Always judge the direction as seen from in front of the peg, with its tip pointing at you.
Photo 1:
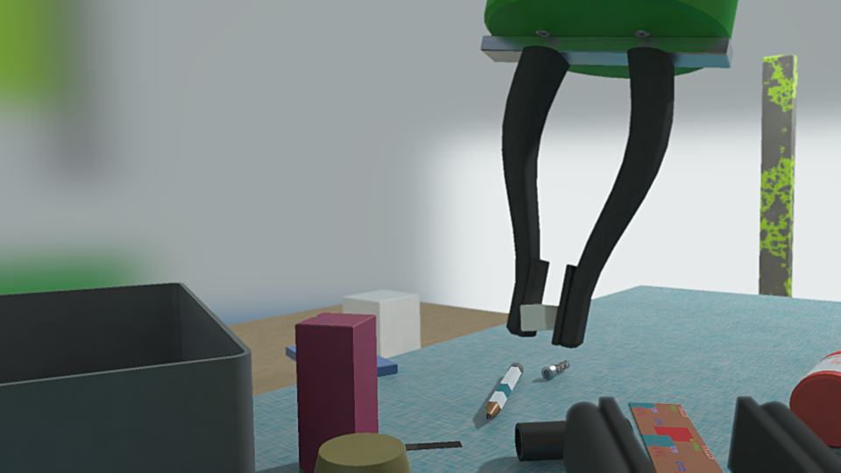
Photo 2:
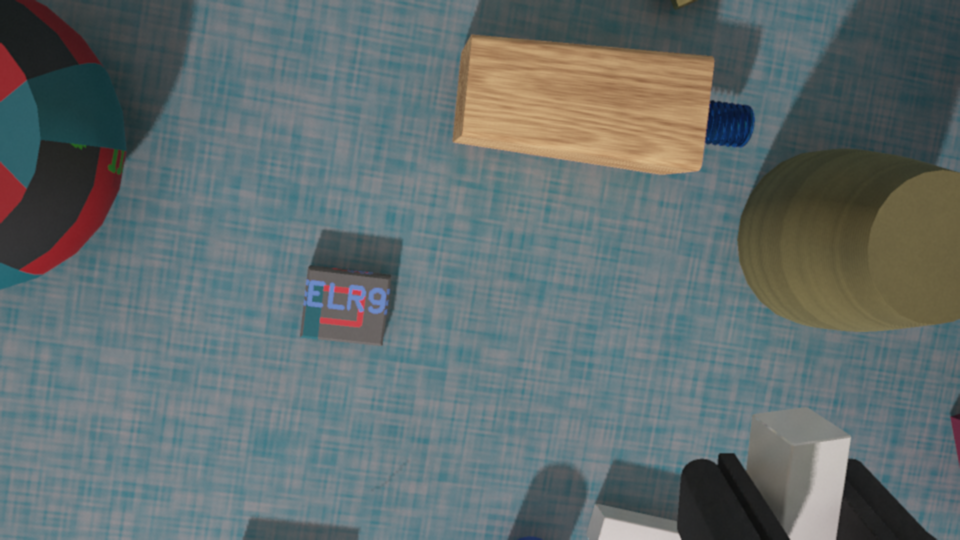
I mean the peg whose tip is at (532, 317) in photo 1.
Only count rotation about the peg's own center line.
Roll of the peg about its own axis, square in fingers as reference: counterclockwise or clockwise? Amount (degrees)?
15° counterclockwise

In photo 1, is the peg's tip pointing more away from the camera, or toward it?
toward
